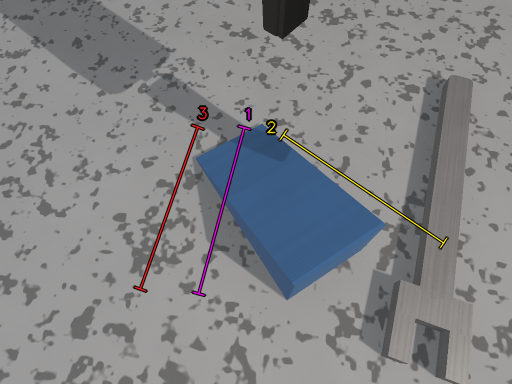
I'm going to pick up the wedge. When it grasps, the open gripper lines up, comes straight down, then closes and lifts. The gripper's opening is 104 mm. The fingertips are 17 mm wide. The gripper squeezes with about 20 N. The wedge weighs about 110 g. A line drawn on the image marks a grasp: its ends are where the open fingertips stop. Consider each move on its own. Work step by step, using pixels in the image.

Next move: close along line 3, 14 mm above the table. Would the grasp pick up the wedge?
Open fingertips: [140, 289] and [197, 127]
Way in: clear.
Between the pads: nothing. They close 8 mm short of it.
Answer: No.

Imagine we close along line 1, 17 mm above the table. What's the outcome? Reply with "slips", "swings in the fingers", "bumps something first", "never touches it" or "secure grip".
Open fingertips: [198, 293] and [244, 127]
Way in: clear.
The fingers overlap it by 5 mm from their tips.
They meet a corner or a slope.
That's too steep for friction to hold.
Answer: slips
